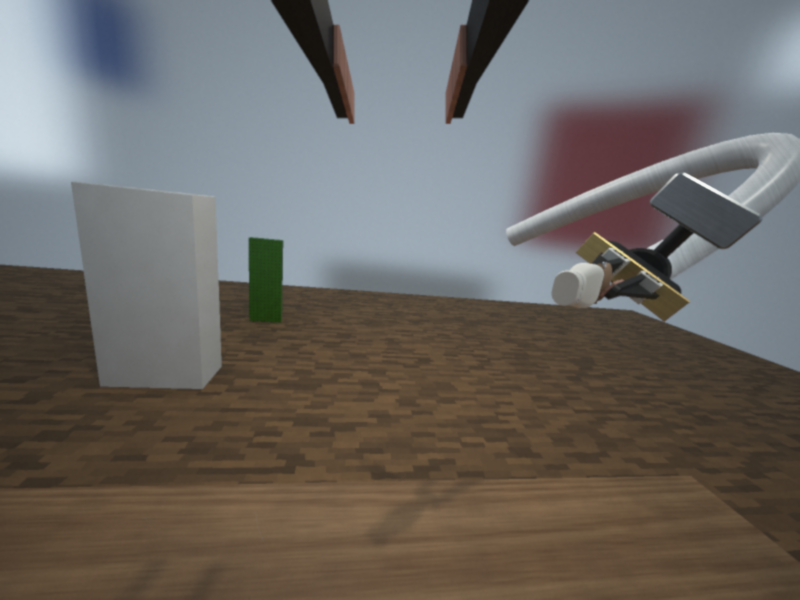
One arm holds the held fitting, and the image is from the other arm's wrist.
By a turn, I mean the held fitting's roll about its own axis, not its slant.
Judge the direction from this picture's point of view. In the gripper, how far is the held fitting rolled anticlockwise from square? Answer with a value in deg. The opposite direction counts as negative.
+29
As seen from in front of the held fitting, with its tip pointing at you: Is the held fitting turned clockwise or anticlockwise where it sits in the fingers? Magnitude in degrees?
29° anticlockwise
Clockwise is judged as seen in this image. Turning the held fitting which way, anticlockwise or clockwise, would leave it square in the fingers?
clockwise
